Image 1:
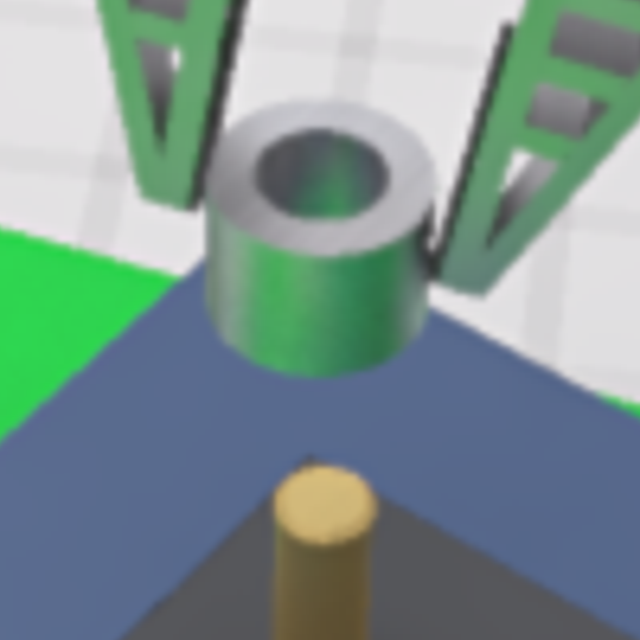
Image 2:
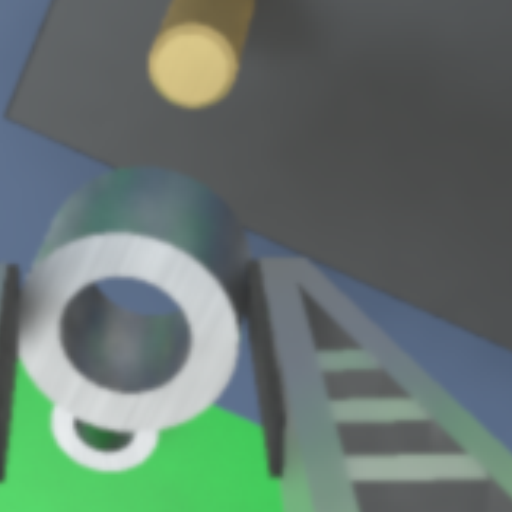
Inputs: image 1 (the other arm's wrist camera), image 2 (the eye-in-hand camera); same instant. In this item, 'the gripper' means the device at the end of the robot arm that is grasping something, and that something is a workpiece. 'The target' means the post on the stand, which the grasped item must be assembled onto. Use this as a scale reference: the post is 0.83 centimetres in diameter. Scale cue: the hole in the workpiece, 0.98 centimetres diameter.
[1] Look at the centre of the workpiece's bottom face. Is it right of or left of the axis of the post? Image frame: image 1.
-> left
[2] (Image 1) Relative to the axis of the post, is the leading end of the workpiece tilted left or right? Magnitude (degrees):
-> 0°
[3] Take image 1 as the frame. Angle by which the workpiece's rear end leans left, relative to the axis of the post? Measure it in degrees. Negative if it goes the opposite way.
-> 0
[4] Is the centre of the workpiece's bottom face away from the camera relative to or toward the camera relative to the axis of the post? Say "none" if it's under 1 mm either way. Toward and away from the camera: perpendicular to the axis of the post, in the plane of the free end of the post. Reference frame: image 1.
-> toward
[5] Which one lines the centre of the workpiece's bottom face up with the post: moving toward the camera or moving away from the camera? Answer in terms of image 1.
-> away
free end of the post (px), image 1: (325, 498)
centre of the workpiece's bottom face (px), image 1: (317, 300)
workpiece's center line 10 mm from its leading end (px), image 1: (320, 199)
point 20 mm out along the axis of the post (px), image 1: (331, 326)
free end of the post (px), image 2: (191, 69)
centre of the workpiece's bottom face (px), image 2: (148, 261)
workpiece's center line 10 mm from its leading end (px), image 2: (129, 321)
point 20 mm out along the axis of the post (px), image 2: (163, 153)
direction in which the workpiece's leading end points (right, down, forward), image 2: [0.16, -0.48, 0.86]
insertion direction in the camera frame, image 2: [0.16, -0.50, 0.85]
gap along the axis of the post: 28 mm
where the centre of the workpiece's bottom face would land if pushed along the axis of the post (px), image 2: (190, 125)
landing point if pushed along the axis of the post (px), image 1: (309, 549)
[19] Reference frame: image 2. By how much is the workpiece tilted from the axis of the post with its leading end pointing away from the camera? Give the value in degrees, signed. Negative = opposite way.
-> 1
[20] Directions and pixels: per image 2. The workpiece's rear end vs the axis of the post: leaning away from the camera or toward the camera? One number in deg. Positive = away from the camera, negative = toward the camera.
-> -1
